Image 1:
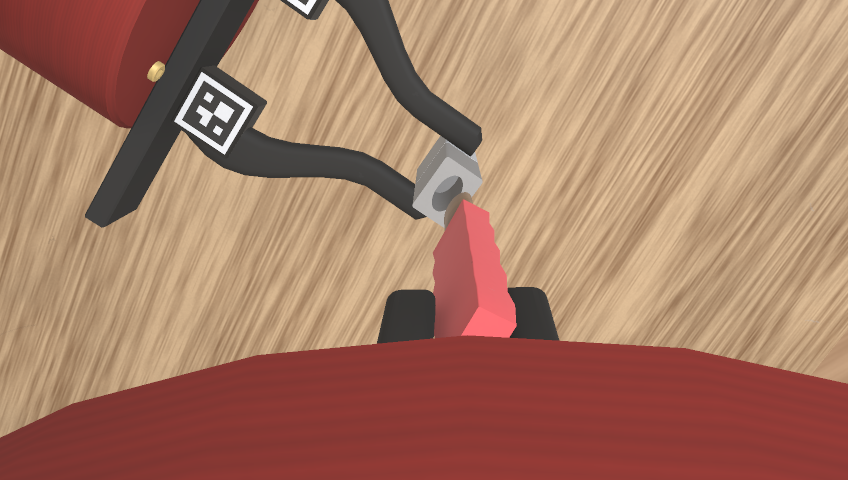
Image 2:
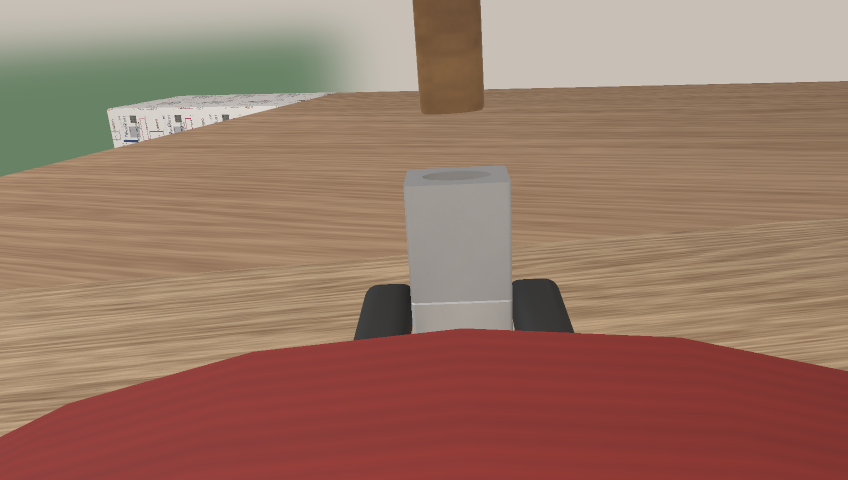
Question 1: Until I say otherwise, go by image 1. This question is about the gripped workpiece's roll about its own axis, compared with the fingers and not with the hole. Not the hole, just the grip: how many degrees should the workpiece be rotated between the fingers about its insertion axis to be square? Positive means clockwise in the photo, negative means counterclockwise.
-30°
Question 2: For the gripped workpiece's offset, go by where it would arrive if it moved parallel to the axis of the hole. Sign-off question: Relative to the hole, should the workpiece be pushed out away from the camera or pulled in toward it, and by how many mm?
In toward the camera, 1.5 mm
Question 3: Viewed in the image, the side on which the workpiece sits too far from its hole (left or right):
Right
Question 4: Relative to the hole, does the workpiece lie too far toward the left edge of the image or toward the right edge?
It lies too far toward the right edge.
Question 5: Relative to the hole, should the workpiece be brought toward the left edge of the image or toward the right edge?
It should be brought toward the left edge.
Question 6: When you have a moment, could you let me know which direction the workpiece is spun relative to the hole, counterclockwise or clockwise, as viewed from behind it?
Counterclockwise
